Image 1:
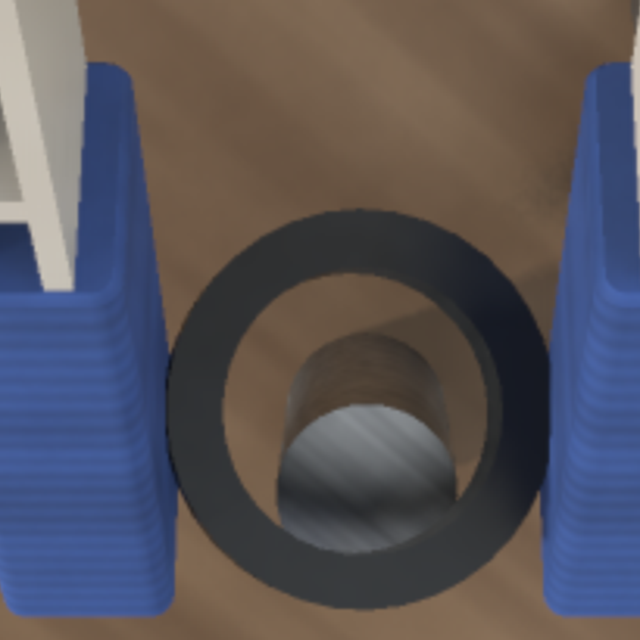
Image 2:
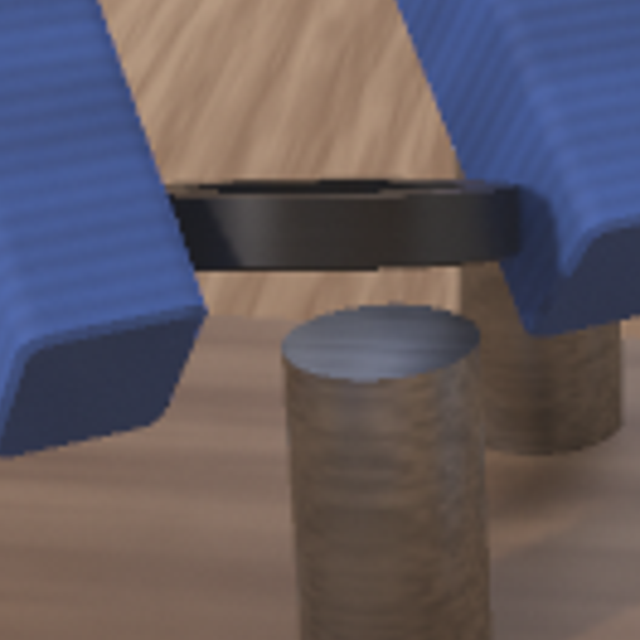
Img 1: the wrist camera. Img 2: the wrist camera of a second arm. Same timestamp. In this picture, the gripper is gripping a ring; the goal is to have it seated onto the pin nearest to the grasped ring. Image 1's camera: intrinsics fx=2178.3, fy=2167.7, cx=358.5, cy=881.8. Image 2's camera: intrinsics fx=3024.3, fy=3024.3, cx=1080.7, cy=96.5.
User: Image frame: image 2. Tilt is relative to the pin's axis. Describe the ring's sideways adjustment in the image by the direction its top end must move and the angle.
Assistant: Left, 3°

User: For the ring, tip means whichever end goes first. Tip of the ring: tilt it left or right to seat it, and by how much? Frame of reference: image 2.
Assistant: Right by 3°

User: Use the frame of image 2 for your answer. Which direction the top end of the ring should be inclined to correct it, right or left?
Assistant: It should be inclined to the left.

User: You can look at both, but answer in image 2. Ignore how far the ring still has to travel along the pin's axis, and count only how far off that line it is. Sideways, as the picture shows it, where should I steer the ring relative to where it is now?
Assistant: Further right

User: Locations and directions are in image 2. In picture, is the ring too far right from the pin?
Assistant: No

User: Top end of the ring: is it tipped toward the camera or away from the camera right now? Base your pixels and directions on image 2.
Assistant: away

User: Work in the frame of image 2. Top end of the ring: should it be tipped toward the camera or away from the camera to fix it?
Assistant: toward

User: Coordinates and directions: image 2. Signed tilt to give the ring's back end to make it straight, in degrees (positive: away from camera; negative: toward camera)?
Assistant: -17°

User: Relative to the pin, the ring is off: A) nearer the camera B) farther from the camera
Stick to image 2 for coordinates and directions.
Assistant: B
